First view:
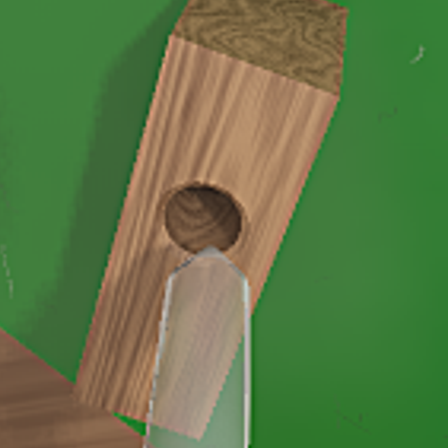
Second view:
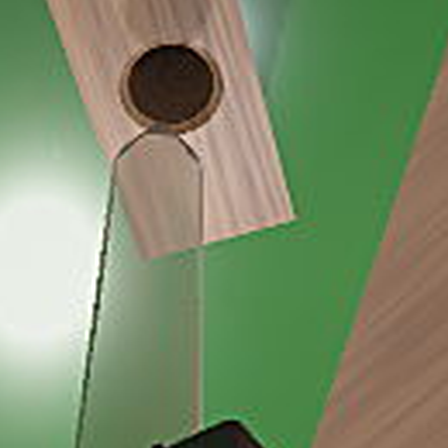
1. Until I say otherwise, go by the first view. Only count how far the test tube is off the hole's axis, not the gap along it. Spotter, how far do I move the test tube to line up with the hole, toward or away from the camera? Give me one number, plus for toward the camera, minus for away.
-1.7 mm
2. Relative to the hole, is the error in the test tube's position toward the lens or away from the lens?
Toward the lens
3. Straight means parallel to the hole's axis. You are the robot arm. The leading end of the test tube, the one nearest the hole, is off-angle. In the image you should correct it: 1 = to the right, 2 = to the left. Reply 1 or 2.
1
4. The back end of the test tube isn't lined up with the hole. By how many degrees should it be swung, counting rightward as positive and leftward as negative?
-6°
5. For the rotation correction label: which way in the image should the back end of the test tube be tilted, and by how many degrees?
Left, 6°
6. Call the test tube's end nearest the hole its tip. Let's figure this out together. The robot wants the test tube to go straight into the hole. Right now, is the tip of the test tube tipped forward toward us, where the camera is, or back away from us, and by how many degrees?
Back away from us, 2 degrees.
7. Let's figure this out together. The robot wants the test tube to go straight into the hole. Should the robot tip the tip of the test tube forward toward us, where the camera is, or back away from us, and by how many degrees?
Forward toward us, 2 degrees.
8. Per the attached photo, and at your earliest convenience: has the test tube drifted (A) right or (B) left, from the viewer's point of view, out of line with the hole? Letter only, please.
A
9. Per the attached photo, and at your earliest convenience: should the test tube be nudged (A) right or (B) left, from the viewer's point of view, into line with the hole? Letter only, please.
B
